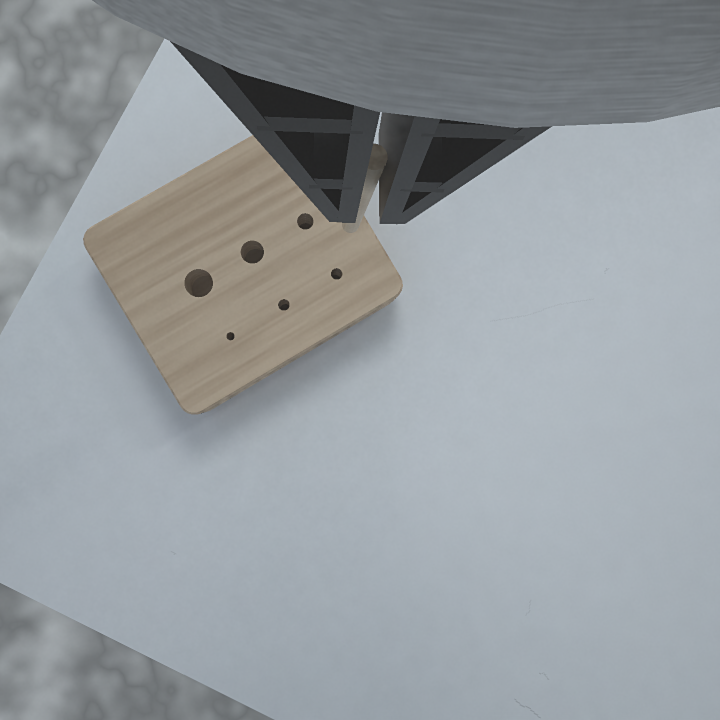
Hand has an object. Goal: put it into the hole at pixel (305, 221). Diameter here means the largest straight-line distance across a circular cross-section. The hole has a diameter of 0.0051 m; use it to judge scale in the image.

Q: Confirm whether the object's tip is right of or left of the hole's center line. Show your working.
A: Leading end at (350, 224), hole at (305, 221)
Gap along the axis ≈ 58.4 mm
Pushed straight in, it lands at (340, 264)
Its miss has a component of 35.6 px right
Scale that way ≈ 3.22 px/mm
Offset = 35.6 / 3.22 = 11.1 mm
Final answer: Right

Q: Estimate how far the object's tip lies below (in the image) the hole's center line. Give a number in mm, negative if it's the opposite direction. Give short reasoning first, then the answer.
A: Leading end at (350, 224), hole at (305, 221)
Gap along the axis ≈ 58.4 mm
Pushed straight in, it lands at (340, 264)
Its miss has a component of 42.3 px down in the image
Scale that way ≈ 3.2 px/mm
Offset = 42.3 / 3.2 = 13.2 mm
Final answer: 13.2

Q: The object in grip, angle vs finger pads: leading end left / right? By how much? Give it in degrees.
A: 0°
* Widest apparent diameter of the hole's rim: 17 px
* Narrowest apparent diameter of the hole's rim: 16 px
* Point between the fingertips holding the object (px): (367, 178)
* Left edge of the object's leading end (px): (341, 224)
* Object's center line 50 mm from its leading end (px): (369, 171)
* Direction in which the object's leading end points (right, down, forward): [-0.08, -0.01, 1.00]
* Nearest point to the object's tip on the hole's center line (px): (302, 166)
